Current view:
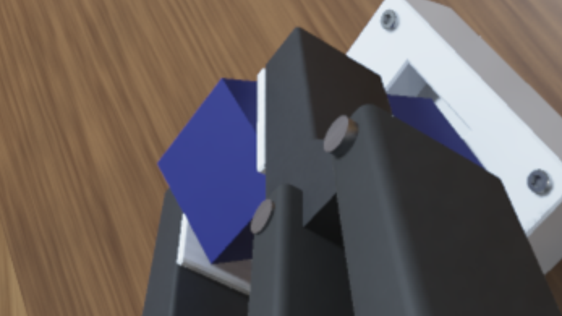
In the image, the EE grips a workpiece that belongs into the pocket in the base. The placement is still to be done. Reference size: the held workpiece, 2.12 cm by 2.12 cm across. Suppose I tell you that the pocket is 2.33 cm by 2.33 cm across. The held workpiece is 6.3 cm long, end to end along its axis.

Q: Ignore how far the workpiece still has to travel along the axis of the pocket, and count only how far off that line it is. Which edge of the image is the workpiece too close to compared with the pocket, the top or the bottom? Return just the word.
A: bottom

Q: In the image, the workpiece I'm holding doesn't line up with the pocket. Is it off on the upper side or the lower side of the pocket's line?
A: lower

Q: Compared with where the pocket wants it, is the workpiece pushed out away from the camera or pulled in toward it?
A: Pulled in

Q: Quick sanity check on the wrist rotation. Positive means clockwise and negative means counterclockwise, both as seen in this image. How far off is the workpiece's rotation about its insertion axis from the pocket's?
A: 6°

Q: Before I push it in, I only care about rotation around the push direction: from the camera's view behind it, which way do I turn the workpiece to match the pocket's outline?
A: Counterclockwise

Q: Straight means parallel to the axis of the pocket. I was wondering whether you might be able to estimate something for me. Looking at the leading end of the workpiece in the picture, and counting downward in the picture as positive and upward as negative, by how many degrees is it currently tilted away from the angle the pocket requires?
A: -4°

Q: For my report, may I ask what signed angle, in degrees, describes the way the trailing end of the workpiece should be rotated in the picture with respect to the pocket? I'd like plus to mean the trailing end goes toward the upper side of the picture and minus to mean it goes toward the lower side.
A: +4°

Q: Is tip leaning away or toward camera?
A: away
